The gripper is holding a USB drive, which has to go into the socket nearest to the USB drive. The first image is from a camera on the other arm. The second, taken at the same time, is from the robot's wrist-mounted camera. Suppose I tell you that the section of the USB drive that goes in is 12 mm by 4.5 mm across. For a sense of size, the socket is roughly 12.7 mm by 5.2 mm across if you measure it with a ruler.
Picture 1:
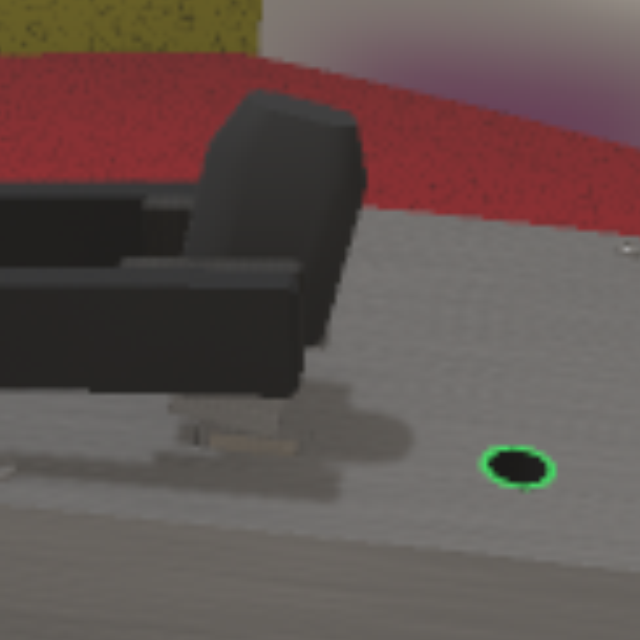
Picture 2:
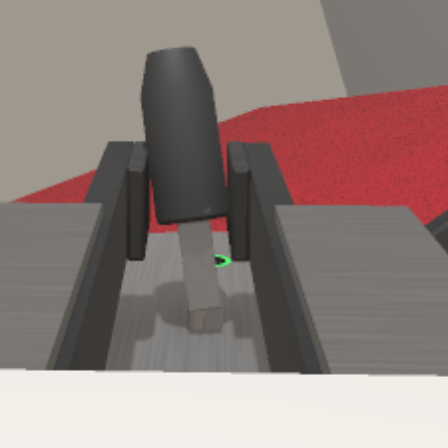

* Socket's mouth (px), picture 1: (252, 439)
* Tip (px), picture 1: (222, 418)
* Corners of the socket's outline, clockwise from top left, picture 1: (199, 421), (311, 432), (306, 457), (191, 446)
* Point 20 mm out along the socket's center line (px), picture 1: (257, 278)
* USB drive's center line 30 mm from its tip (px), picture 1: (287, 164)
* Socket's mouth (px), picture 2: (204, 314)
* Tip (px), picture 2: (205, 305)
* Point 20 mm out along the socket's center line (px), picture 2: (201, 178)
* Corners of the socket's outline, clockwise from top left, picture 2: (188, 301), (222, 301), (223, 329), (185, 329)
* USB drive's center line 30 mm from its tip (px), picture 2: (177, 96)
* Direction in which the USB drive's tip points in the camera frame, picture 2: [0.13, 0.98, -0.13]
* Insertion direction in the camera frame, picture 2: [0.03, 1.00, 0.07]
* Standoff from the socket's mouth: 2.5 mm
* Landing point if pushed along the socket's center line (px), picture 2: (205, 322)
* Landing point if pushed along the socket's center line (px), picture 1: (222, 437)
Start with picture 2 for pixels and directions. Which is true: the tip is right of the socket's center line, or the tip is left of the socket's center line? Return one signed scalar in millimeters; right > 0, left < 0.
0.1
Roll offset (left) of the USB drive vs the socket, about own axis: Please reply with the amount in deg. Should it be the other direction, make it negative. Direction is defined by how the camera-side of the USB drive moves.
-1
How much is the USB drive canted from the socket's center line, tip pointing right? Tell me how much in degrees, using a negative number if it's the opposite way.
6
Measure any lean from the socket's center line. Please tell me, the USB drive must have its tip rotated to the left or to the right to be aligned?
To the left.
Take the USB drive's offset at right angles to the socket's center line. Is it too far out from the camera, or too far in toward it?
Too far in toward the camera, 3.3 mm.
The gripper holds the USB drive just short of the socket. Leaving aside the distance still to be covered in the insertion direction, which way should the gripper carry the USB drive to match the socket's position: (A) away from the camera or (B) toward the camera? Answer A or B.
A
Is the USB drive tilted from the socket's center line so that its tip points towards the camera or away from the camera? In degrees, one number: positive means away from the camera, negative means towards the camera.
-11
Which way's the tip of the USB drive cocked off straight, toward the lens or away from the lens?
Toward
